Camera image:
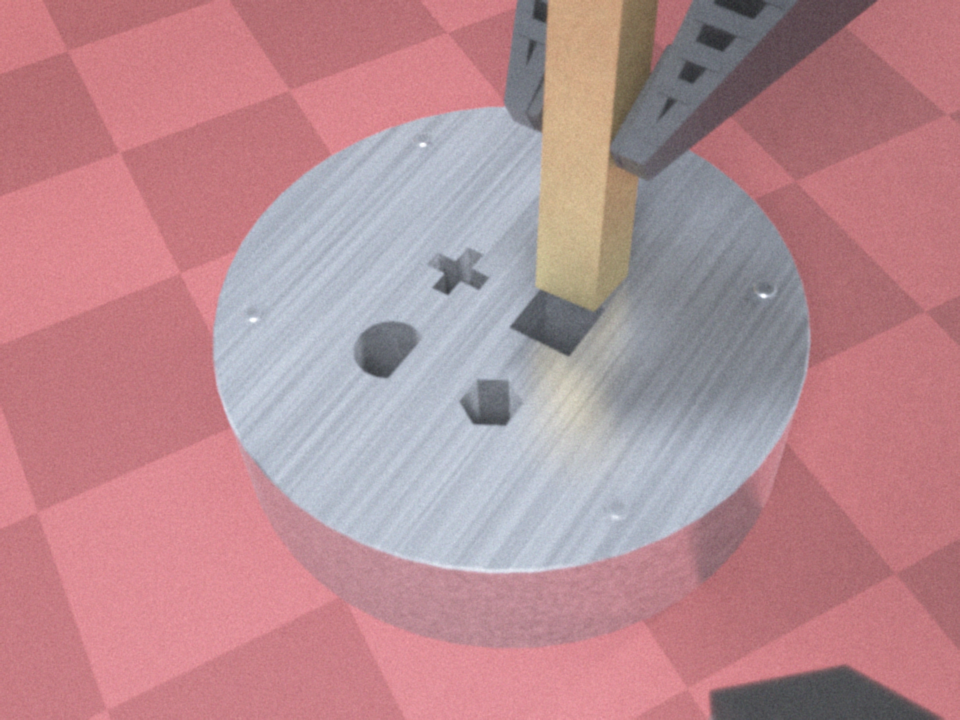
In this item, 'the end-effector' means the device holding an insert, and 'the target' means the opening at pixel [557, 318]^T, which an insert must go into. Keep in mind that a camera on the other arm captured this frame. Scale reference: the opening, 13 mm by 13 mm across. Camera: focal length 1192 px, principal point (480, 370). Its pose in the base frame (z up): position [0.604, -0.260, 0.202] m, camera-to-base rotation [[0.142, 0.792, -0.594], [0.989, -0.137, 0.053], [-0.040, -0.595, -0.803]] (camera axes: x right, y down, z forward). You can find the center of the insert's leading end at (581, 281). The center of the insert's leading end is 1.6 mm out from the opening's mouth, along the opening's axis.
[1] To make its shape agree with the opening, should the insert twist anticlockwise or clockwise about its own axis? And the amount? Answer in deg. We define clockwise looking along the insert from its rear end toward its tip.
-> 0 deg
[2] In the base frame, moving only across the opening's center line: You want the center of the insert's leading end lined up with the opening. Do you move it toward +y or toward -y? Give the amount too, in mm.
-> 6 mm -y
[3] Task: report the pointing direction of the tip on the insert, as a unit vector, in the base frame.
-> [0.16, -0.07, -0.98]
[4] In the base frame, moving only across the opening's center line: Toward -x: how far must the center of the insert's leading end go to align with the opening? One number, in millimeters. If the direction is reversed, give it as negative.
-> -7
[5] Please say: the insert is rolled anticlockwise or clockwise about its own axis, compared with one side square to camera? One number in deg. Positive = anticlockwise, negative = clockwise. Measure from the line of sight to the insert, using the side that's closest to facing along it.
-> -27
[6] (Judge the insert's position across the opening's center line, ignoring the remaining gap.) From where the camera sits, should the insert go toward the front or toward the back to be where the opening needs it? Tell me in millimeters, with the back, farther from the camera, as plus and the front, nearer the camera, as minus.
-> -8 mm
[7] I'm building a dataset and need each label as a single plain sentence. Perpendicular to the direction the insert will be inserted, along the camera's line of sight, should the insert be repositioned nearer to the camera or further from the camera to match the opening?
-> It should be repositioned nearer to the camera.
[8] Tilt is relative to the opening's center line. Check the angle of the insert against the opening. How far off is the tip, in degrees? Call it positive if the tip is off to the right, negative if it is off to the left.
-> -2°
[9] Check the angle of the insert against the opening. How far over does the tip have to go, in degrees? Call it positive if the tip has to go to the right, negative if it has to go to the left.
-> +2°
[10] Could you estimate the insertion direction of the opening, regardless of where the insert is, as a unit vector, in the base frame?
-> [0.00, 0.00, -1.00]
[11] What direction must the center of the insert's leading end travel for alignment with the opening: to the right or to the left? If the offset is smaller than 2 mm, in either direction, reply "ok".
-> Left
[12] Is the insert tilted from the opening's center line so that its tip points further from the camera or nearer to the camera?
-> Nearer
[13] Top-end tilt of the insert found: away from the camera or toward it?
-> The top end is tilted 10° away from the camera.
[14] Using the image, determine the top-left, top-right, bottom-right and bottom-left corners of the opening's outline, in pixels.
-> (546, 281), (605, 309), (569, 357), (508, 327)
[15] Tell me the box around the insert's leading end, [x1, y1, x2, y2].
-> [535, 252, 627, 311]
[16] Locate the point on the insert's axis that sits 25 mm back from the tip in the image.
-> (590, 169)
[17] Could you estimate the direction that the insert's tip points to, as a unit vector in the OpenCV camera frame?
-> [0.00, 0.72, 0.69]
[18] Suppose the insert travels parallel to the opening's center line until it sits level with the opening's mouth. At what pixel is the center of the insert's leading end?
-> (581, 286)
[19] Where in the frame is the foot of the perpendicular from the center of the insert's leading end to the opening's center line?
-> (557, 313)
